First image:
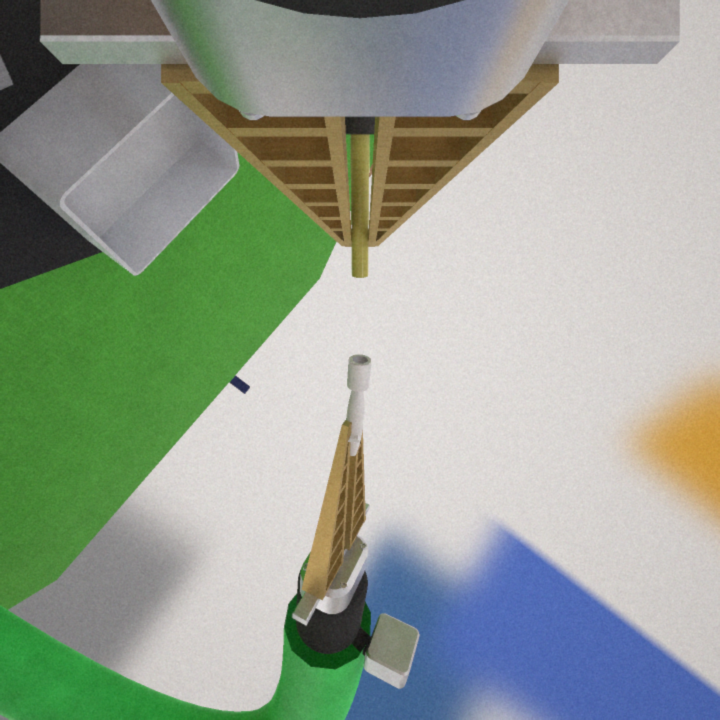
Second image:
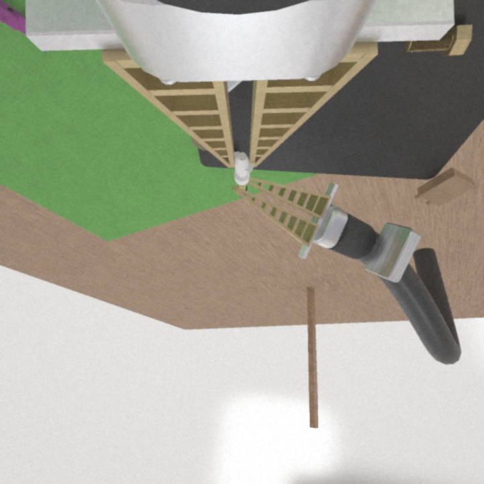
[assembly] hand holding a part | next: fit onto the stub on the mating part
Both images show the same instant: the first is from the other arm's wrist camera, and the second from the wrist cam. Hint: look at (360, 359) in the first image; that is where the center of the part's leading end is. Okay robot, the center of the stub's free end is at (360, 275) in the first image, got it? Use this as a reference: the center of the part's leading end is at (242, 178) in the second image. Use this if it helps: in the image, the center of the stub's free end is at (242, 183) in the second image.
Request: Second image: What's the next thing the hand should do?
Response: Swing the part's rear end 5 degrees toward the bottom of the picture, pivoting on its leading end. Then push it straight on.
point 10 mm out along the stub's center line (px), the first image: (360, 295)
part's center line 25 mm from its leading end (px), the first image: (356, 399)
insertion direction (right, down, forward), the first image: [0.00, -0.88, -0.47]
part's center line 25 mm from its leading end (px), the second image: (242, 171)
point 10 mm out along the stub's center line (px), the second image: (242, 182)
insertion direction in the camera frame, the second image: [0.00, -0.11, 0.99]
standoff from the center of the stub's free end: 45 mm
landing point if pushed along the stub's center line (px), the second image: (242, 183)
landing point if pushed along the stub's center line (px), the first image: (360, 275)
